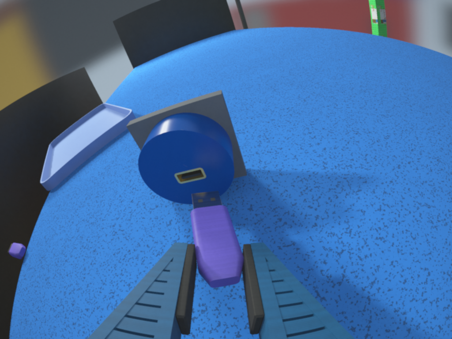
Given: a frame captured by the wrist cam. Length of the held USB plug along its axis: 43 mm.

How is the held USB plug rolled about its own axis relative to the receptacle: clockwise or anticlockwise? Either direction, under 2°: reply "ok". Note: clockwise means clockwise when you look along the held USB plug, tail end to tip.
clockwise
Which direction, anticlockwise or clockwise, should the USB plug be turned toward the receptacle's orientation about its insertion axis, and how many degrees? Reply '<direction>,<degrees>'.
anticlockwise,18
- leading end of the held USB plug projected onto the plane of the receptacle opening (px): (206, 181)
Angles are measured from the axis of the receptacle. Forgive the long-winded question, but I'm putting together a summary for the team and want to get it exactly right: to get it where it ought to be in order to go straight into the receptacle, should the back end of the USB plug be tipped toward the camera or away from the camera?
Away
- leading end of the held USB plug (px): (205, 195)
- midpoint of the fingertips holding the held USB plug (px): (219, 255)
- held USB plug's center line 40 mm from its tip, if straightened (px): (200, 283)
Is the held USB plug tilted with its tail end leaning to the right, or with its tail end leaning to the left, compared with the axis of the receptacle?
right
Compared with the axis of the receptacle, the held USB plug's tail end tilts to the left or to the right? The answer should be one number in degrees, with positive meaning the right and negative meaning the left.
9
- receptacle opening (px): (190, 175)
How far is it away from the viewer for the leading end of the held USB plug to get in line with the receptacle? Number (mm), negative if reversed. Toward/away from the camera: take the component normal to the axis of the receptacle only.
-2.5
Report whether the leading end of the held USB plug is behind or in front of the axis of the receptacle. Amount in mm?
behind, 2.5 mm
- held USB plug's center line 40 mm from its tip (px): (223, 274)
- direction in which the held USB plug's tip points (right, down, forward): [-0.21, -0.50, 0.84]
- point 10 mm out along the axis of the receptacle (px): (187, 191)
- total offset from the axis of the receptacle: 8.2 mm
